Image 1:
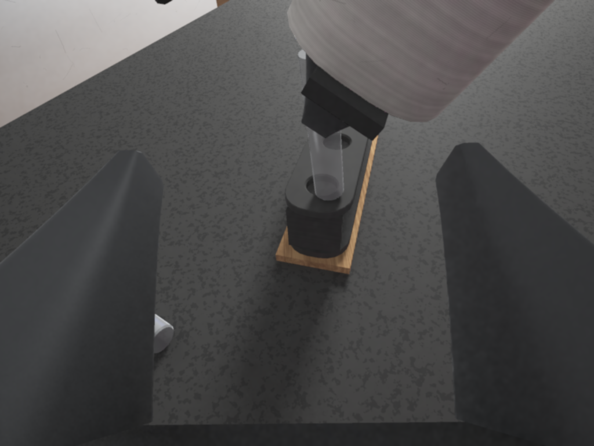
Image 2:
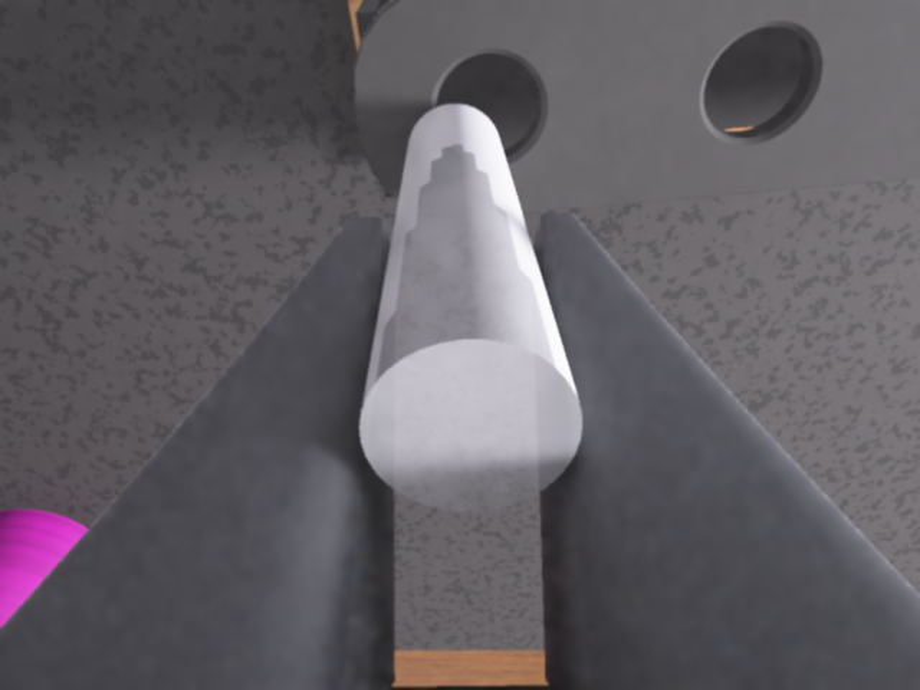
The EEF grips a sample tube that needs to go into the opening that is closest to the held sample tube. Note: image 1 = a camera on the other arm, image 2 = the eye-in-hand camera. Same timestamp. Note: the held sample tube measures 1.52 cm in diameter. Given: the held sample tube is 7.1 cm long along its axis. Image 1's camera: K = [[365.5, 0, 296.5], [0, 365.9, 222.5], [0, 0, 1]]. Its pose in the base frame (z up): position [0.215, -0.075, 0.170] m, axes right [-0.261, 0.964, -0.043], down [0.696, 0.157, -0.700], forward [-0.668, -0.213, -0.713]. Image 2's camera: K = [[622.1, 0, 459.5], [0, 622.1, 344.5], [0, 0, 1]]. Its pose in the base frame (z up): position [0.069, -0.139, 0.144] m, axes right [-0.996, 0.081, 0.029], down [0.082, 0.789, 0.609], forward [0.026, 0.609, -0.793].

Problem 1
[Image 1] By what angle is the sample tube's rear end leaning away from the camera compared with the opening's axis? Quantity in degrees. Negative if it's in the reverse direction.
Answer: 1

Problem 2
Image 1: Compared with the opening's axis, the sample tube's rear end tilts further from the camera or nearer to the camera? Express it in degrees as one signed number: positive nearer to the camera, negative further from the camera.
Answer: -1
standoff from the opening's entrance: 0.8 mm
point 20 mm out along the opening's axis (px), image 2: (499, 158)
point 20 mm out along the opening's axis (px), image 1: (321, 153)
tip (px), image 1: (329, 192)
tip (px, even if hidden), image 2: (454, 150)
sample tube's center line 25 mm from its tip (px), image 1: (325, 151)

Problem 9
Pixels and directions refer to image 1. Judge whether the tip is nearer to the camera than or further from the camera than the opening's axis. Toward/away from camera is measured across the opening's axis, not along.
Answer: nearer

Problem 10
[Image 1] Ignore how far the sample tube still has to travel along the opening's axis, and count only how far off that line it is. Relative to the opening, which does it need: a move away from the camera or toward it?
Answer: away
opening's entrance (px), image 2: (489, 111)
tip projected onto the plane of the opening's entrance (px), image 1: (329, 193)
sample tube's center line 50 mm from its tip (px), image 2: (462, 289)

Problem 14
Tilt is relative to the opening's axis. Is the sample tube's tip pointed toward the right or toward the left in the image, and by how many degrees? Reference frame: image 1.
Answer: Toward the right, 5°

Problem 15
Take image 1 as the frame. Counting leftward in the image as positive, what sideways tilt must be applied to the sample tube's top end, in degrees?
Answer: -5°
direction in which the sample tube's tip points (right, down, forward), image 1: [0.13, 0.71, 0.69]
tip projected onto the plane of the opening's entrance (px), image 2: (454, 149)
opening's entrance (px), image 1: (321, 184)
